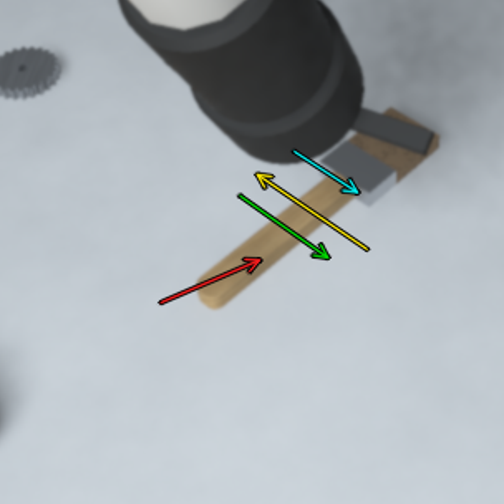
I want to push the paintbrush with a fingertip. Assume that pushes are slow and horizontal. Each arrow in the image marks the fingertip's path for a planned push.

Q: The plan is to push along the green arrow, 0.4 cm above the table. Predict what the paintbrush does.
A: It slides, and turns counterclockwise by about 25° (seen from above).

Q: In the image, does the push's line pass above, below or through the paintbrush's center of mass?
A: Below it

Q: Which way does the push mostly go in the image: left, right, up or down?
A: right

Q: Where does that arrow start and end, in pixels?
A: From (239, 195) to (327, 257)
